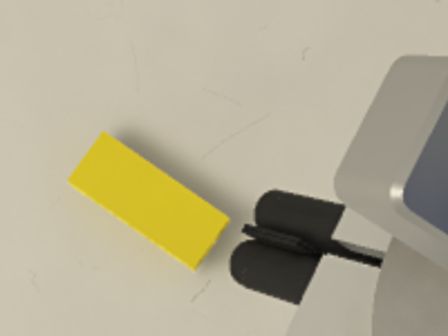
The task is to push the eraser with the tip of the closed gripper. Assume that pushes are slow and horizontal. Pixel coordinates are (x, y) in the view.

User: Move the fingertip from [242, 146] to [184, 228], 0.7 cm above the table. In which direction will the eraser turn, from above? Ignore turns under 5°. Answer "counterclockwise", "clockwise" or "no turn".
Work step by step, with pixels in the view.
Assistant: In the view, it goes mostly down.
The center of mass is at [149, 201].
The push's line passes right of the center of mass.
Pushing down, right of the center of mass, turns it clockwise.
Answer: clockwise
